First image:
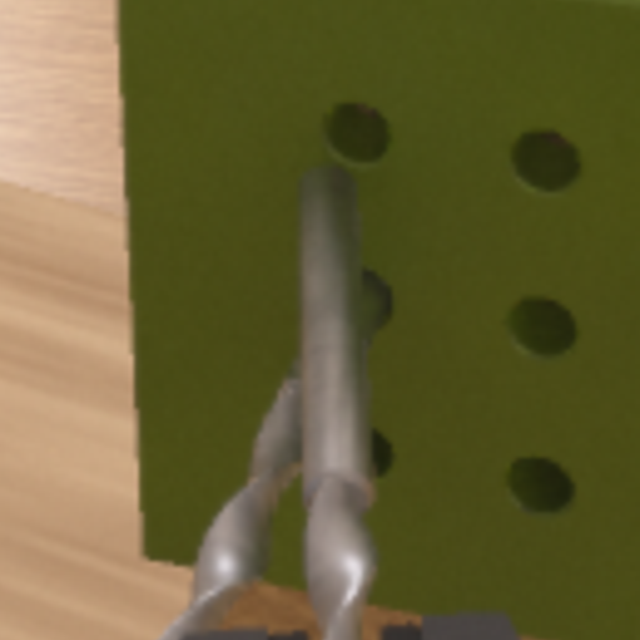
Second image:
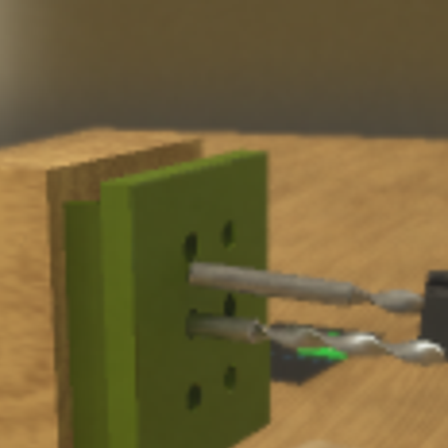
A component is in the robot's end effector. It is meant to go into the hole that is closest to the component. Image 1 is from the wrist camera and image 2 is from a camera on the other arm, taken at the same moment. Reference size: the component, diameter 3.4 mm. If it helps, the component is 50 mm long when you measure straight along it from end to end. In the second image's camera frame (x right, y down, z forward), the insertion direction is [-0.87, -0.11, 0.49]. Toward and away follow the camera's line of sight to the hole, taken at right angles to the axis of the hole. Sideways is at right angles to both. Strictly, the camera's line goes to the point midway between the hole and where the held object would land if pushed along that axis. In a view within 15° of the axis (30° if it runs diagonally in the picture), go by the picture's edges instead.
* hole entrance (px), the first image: (356, 135)
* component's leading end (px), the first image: (326, 185)
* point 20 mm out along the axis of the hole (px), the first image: (236, 356)
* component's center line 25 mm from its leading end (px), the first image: (340, 544)
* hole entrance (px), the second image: (191, 248)
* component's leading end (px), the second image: (190, 272)
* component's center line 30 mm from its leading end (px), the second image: (407, 303)
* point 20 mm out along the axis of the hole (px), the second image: (322, 260)
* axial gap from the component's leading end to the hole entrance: 0.6 mm
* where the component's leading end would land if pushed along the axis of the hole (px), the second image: (186, 272)
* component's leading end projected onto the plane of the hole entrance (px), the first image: (329, 179)

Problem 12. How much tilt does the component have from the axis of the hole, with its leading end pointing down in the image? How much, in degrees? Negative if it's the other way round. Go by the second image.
-2

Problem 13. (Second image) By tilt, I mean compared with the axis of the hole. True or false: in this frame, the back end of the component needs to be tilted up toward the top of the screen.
True

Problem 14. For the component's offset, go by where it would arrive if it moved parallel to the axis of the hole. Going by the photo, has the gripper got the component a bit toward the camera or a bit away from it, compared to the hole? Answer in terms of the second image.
A bit toward the camera, 0.9 mm.

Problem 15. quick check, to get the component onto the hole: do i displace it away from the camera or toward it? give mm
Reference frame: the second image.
away from the camera, 0.9 mm

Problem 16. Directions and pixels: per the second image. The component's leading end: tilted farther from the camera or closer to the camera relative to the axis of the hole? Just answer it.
closer

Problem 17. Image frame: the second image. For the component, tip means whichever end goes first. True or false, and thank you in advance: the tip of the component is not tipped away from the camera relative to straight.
True

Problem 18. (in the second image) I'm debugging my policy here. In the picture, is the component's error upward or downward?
Downward

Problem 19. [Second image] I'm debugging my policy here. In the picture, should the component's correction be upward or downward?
Upward

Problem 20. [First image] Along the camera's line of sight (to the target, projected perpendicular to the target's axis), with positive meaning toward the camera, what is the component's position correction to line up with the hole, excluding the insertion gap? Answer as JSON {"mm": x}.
{"mm": 3.5}

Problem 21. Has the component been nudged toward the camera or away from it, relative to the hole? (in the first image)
Away from it
